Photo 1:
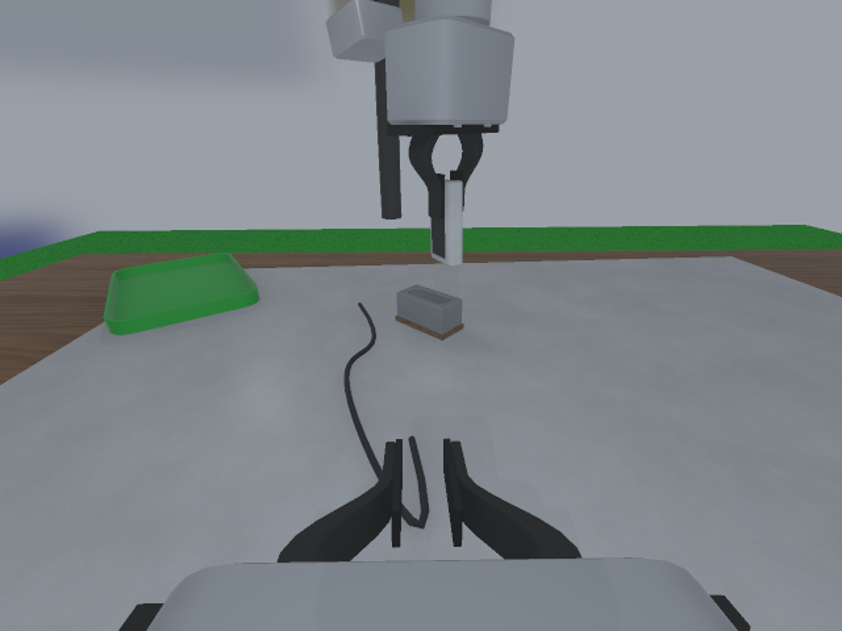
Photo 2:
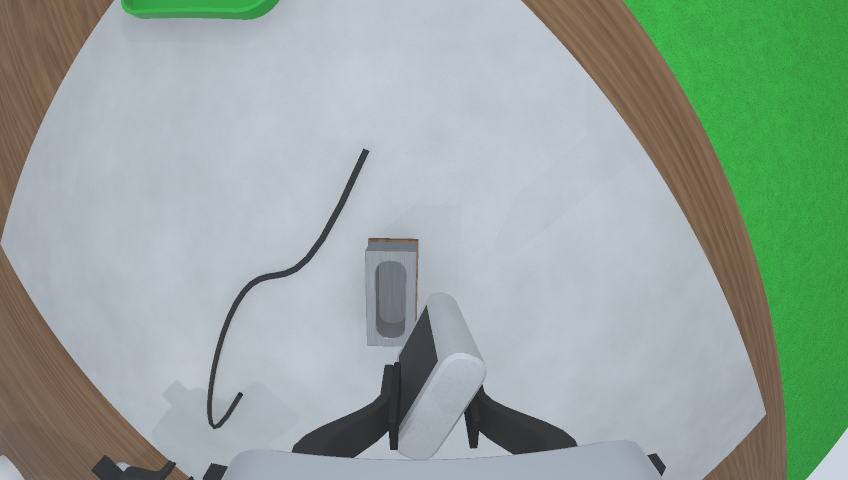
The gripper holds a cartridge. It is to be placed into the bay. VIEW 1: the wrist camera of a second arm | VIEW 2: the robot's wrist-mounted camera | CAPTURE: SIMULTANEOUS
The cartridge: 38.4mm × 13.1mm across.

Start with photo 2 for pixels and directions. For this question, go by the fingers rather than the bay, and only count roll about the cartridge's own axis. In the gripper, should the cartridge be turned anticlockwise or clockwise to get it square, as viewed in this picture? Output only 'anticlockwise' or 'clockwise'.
anticlockwise
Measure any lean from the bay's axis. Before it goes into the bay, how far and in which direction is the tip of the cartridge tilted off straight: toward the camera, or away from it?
3° away from the camera
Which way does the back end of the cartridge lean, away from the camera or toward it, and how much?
Toward the camera, 3 degrees.
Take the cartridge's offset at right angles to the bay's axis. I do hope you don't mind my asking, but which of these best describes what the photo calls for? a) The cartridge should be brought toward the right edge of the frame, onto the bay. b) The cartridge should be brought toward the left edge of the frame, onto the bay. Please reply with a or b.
b
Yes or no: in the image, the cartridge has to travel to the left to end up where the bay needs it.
Yes
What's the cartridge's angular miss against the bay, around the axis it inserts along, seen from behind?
25 degrees clockwise
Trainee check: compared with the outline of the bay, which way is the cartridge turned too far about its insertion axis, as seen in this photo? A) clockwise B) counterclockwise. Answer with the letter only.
A
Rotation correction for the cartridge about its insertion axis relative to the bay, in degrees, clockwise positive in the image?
-25
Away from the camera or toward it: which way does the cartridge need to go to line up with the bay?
toward
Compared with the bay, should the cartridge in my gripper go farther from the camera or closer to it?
It should go closer to the camera.
